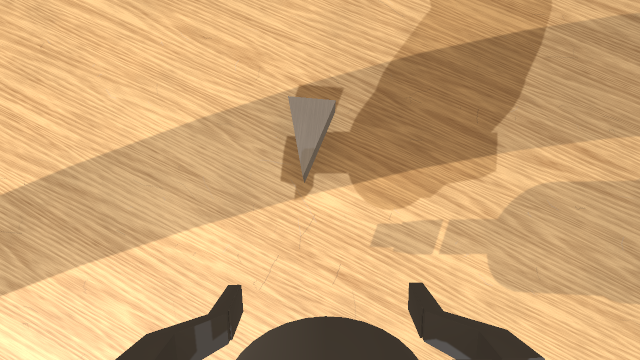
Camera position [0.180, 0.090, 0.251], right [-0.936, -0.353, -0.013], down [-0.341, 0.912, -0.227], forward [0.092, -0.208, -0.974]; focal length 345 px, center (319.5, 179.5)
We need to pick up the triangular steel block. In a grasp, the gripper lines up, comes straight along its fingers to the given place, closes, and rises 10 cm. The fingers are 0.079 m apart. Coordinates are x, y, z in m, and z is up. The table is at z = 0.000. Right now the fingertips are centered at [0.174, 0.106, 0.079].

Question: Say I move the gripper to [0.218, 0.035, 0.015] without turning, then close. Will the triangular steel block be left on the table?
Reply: No

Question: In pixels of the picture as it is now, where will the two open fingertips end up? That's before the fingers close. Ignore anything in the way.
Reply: [246, 168] and [357, 166]

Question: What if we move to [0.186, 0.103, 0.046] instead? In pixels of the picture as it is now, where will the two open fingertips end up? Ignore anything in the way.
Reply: [239, 278] and [376, 276]

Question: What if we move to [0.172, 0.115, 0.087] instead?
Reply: [234, 322] and [411, 320]

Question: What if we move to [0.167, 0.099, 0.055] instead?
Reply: [269, 286] and [414, 284]

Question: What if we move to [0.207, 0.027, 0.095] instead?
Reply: [237, 118] and [399, 115]

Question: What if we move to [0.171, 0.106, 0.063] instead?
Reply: [254, 297] and [407, 295]

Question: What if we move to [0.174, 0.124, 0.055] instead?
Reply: [239, 327] and [387, 325]

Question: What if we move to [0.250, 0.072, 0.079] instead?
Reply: [134, 178] and [286, 175]

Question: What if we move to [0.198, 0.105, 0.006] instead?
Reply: [236, 272] and [351, 270]
